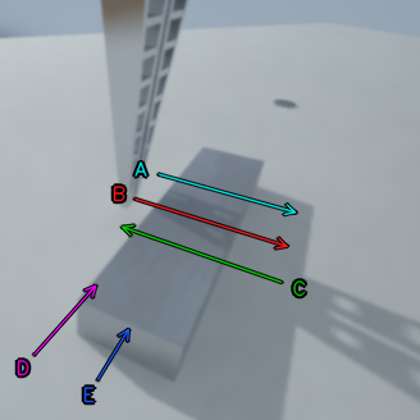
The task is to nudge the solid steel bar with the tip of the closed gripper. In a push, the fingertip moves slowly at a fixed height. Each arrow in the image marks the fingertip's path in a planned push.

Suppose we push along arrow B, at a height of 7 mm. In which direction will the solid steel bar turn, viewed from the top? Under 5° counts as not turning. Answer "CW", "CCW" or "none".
CW
